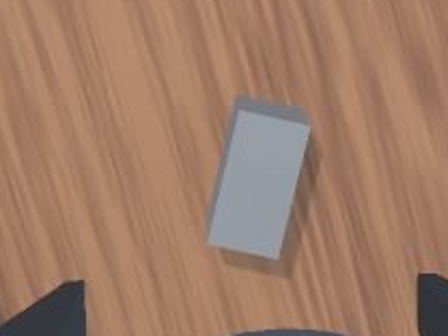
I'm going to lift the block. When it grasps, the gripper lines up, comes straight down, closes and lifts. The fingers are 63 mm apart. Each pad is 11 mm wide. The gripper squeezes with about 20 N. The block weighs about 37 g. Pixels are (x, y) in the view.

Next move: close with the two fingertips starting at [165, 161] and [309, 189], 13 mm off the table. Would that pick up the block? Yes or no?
Yes
